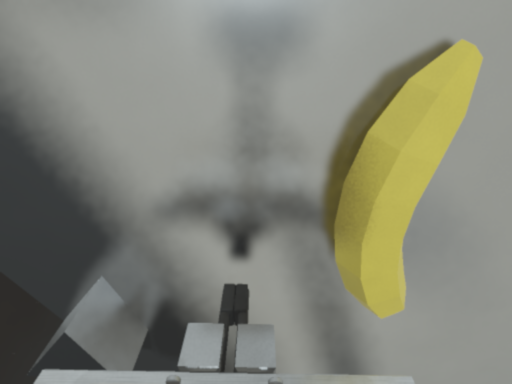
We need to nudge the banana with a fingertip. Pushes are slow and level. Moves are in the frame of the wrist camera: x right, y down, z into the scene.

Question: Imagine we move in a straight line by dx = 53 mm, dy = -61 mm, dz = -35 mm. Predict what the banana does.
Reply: It slides, and turns clockwise by about 10° (seen from above).

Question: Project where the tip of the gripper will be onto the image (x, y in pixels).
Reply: (368, 166)

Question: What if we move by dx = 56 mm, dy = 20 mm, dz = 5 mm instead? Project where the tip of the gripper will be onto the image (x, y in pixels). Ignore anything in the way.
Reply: (342, 324)
